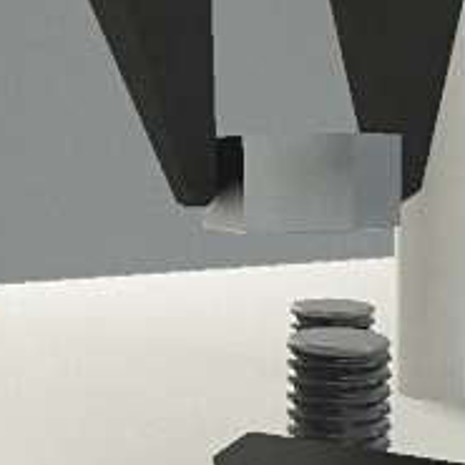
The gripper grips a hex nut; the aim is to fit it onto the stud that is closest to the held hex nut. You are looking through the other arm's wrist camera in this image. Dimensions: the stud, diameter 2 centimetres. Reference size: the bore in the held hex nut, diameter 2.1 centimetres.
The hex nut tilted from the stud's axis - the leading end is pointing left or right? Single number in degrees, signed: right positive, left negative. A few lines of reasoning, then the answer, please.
Leading end at [300, 226]
10 mm back along its center line: [300, 173]
If it were straight, that would be at [300, 173]
The difference has a component of 0.6 px left
At about 5.35 px/mm, that's 0.6 / 5.35 = 0.1 mm
Its back end leans asin(0.1 / 10) = 1° that way, so its leading end points right
=> 1
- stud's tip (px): [338, 337]
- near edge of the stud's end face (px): [339, 347]
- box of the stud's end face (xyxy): [290, 327, 388, 347]
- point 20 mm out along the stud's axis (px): [339, 230]
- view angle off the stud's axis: 78°
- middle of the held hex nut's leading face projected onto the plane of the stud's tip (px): [299, 334]
